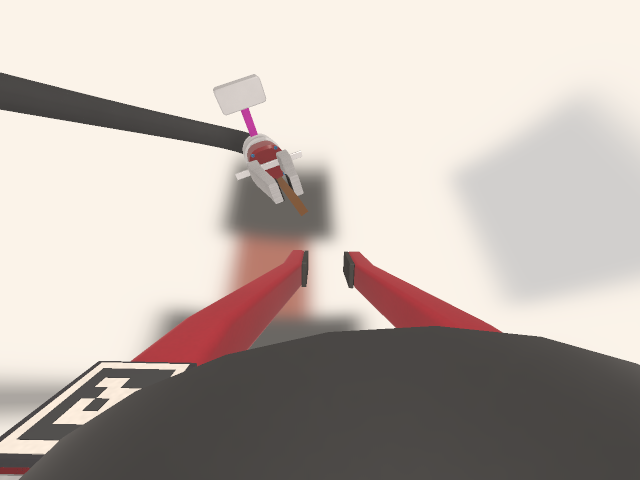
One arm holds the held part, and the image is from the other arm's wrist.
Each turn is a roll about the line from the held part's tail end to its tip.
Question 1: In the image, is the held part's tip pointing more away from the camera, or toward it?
Toward

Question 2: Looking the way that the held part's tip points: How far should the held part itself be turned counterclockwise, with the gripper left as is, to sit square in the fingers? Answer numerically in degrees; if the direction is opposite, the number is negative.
15

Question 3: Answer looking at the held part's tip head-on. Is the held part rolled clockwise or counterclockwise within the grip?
Counterclockwise

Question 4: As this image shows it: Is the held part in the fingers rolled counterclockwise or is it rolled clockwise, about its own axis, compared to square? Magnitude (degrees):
Counterclockwise, 15°

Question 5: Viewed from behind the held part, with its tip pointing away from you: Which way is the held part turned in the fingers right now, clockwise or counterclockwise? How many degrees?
Clockwise, 15°
